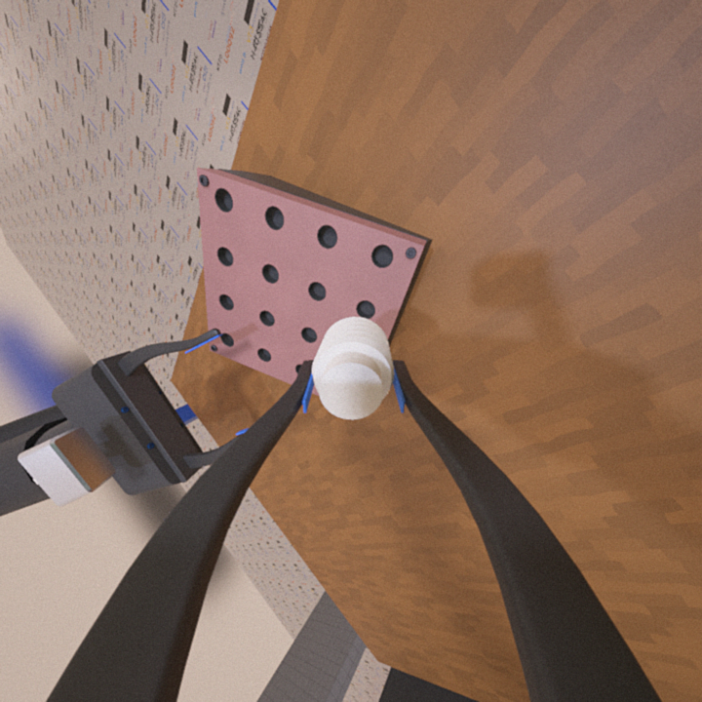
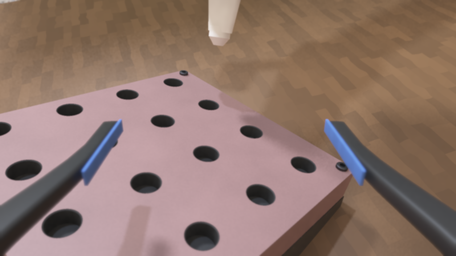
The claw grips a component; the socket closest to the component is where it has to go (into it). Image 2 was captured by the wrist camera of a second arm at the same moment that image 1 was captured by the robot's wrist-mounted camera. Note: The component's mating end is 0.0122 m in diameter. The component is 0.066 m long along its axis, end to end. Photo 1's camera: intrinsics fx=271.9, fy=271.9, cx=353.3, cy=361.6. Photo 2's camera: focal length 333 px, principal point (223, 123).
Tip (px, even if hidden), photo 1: (357, 331)
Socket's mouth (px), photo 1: (365, 309)
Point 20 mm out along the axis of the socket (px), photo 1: (357, 321)
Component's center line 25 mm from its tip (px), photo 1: (355, 347)
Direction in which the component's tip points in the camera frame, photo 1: [0.04, -0.40, 0.91]
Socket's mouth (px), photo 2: (208, 104)
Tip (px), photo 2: (218, 45)
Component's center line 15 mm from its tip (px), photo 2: (221, 18)
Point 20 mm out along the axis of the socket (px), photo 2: (213, 75)
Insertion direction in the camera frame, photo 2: [-0.15, 0.84, 0.53]
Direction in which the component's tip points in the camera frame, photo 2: [-0.14, 0.96, 0.26]
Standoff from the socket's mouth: 37 mm
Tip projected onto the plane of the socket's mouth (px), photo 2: (209, 100)
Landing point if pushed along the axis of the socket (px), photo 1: (372, 307)
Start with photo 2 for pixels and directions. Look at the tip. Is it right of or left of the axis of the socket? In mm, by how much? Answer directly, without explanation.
0 mm
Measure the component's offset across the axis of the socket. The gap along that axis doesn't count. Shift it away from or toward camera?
Toward
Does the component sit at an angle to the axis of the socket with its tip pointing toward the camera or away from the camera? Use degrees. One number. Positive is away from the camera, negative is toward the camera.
-17
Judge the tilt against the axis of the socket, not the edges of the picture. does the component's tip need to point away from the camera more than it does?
yes
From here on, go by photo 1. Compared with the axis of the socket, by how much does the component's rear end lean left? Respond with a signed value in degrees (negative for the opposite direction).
-14
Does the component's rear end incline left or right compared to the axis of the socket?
Right
